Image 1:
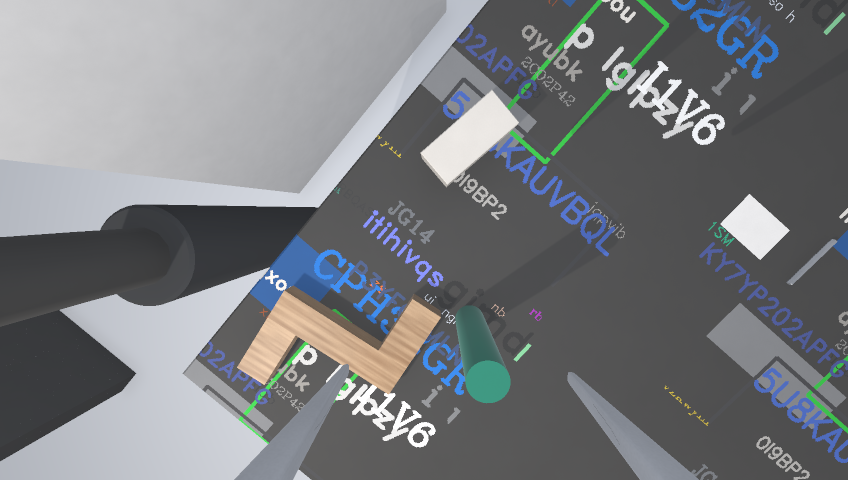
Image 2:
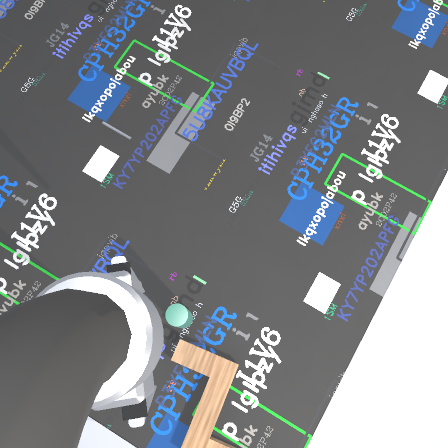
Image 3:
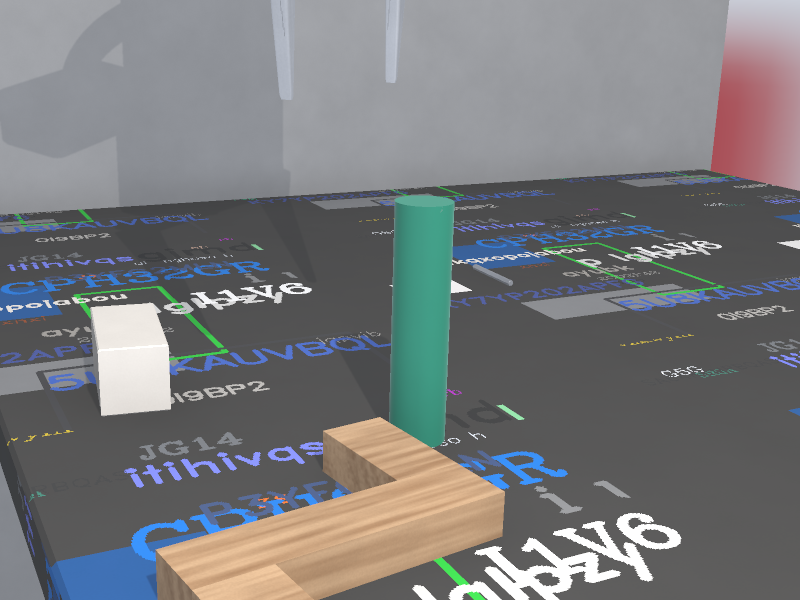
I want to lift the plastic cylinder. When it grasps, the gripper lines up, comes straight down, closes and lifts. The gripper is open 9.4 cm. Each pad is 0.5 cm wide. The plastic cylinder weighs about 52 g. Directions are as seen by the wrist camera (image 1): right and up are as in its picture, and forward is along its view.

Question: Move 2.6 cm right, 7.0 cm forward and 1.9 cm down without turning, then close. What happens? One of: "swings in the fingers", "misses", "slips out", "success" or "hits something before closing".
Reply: success

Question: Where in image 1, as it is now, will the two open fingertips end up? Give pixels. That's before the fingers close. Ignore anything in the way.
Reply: (413, 356) and (560, 361)

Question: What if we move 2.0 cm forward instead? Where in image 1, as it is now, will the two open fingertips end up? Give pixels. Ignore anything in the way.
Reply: (358, 353) and (549, 359)

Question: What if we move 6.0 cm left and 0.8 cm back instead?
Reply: (198, 376) and (427, 385)

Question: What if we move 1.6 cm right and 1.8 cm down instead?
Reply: (385, 409) and (604, 418)

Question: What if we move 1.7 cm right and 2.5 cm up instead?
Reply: (388, 311) and (607, 318)

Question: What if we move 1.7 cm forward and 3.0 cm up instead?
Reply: (357, 293) and (551, 298)

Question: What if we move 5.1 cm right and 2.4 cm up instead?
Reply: (466, 312) and (688, 319)

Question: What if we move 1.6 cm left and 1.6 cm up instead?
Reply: (311, 332) and (529, 339)

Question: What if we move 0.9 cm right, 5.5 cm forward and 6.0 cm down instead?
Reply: (384, 432) and (542, 439)
